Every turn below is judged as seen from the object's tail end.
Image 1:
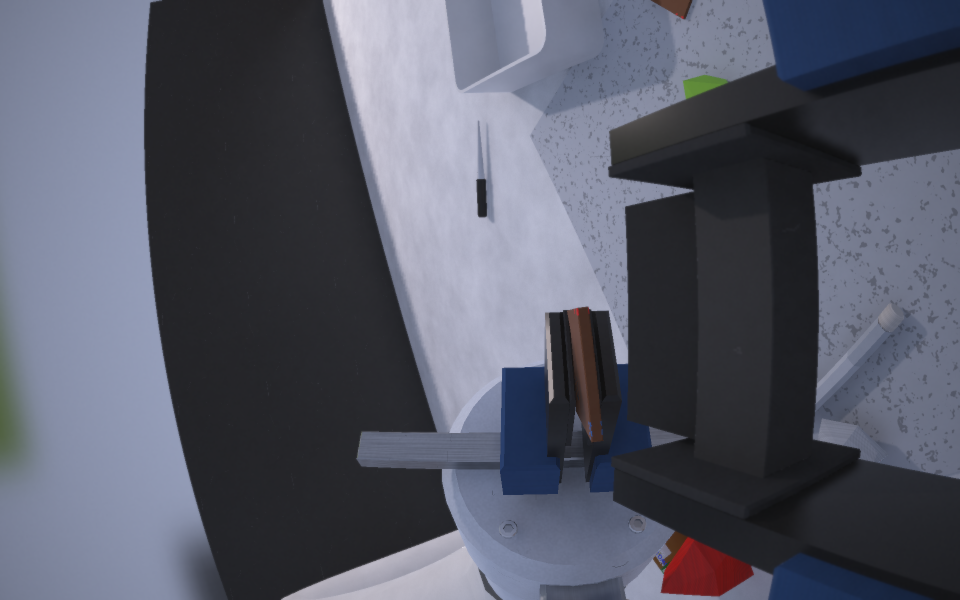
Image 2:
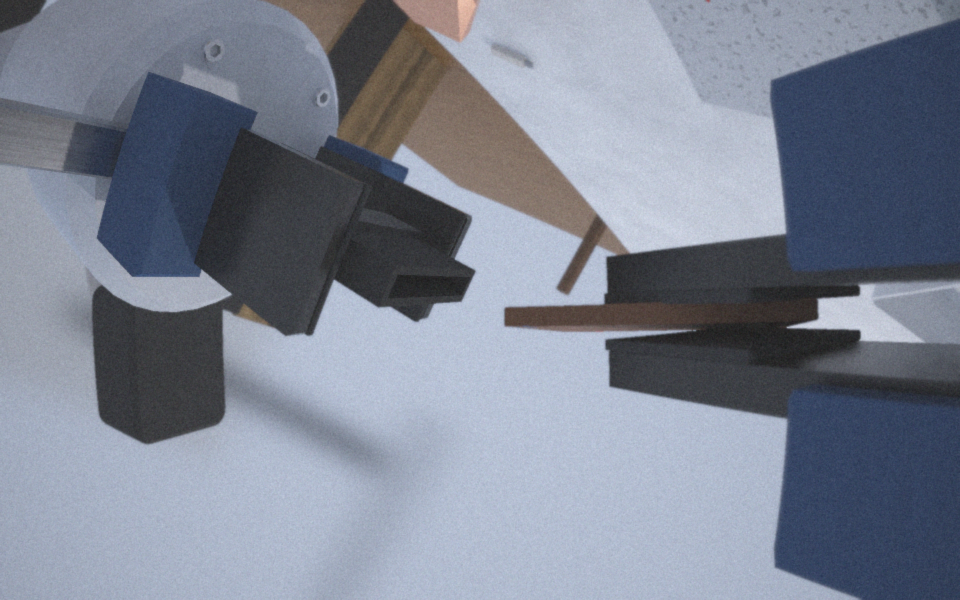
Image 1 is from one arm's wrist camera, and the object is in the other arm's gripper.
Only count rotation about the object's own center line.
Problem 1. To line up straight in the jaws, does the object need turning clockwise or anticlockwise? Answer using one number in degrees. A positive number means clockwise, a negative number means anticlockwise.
-5.4

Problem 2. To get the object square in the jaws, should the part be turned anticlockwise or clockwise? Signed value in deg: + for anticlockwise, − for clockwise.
+5.4
